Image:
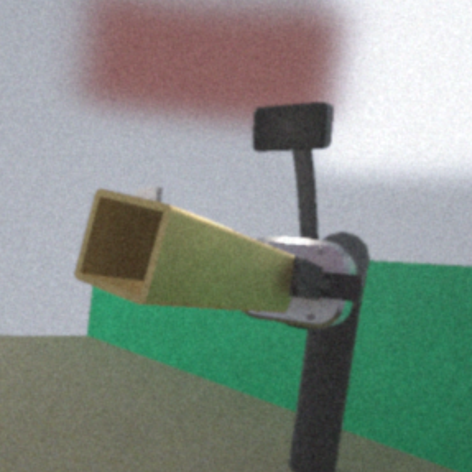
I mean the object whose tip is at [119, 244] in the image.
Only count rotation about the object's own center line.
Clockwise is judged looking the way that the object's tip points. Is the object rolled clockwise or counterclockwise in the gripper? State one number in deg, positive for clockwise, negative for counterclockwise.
-10
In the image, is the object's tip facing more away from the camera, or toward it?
Toward
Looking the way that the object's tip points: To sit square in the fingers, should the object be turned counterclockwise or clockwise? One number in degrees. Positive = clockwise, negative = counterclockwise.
+10
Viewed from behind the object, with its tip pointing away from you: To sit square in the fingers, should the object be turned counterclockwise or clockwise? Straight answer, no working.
Clockwise
